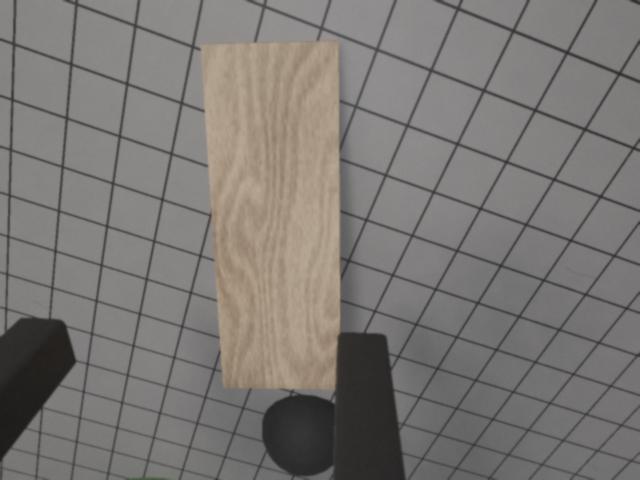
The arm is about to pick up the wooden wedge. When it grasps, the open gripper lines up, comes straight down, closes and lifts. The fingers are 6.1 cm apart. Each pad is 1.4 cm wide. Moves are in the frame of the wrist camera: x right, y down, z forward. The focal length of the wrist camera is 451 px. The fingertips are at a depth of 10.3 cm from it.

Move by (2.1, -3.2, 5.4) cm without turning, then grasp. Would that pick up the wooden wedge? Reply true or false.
true

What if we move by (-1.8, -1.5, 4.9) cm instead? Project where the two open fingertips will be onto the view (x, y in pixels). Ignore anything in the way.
(97, 265) and (276, 273)
